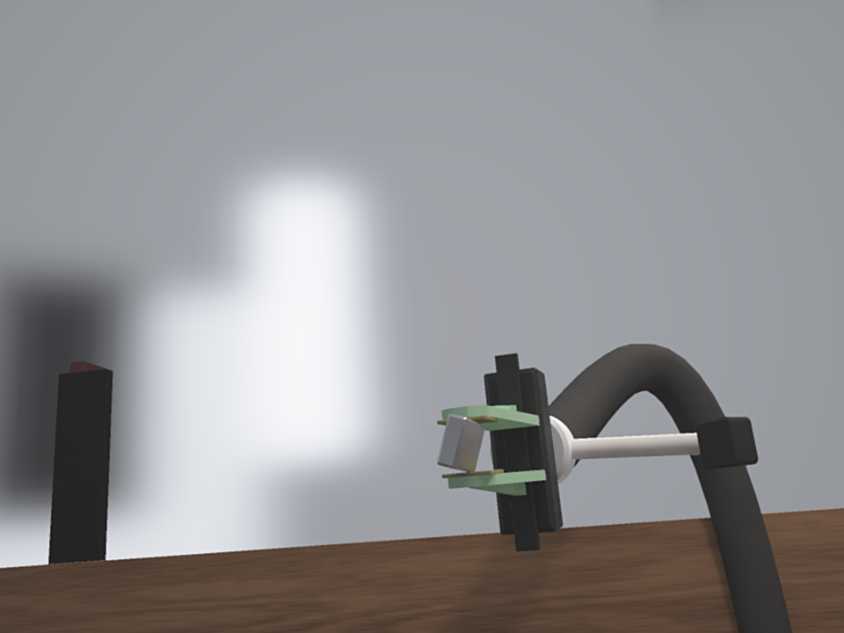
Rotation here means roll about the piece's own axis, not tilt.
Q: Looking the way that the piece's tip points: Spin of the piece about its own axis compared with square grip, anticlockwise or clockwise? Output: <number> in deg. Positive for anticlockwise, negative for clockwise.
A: 19
